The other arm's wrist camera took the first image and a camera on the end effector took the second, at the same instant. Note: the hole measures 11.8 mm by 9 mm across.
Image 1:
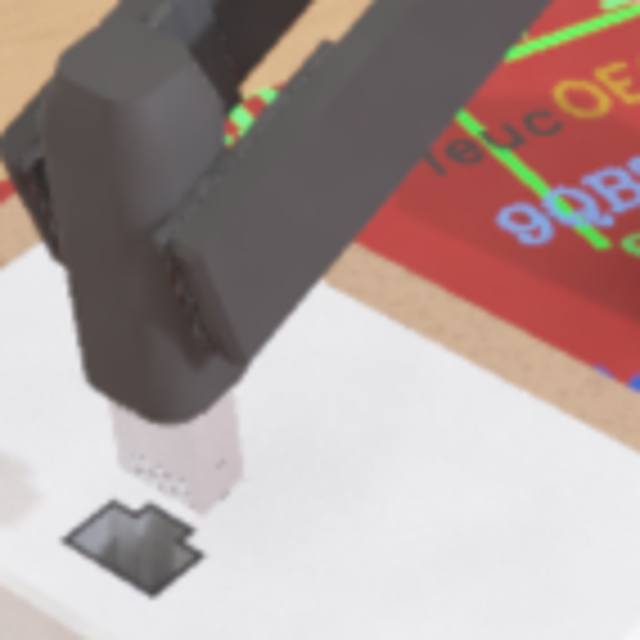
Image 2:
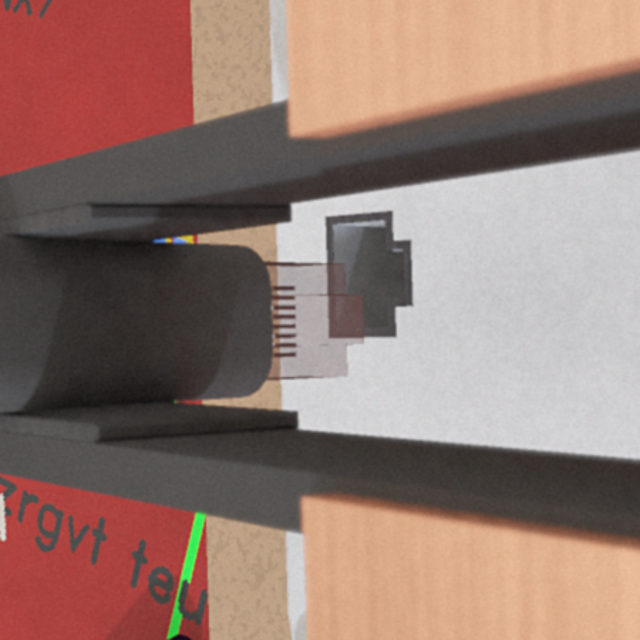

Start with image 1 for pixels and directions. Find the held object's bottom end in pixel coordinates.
(182, 474)
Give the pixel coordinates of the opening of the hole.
(133, 548)
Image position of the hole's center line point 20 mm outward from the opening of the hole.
(124, 408)
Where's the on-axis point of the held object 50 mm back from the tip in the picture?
(126, 84)
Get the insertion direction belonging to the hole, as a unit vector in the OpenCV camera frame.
[-0.04, 0.66, 0.75]
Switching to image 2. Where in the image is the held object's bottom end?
(322, 320)
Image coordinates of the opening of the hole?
(360, 275)
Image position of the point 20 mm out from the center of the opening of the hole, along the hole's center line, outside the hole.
(249, 274)
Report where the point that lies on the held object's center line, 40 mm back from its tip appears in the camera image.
(22, 324)
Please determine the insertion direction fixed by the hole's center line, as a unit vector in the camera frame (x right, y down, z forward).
[0.70, -0.01, 0.71]
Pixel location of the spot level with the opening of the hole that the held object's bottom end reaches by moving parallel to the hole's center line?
(384, 318)
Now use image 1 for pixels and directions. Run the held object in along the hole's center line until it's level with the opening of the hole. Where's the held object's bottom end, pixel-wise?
(185, 554)
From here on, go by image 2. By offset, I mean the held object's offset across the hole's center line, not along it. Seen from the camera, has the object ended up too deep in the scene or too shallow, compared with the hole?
Too shallow
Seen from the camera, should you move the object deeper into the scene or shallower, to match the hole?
Deeper
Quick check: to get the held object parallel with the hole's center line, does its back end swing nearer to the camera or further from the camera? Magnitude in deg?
nearer, 5°
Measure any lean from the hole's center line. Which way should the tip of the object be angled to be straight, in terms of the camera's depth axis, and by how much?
Away from the camera, 5°
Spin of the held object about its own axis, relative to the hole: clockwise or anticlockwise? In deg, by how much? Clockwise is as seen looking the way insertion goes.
0°
